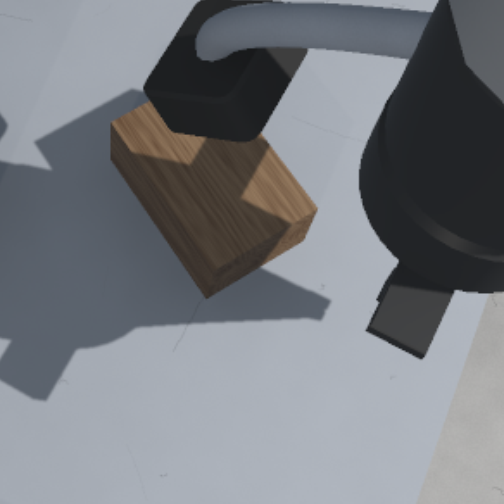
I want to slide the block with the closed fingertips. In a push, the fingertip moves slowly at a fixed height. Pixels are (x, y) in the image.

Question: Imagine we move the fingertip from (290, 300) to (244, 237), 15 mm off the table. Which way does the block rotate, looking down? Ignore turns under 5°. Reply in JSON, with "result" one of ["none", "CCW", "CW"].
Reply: {"result": "none"}

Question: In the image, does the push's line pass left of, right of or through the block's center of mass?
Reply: Through it

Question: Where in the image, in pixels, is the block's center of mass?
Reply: (208, 182)
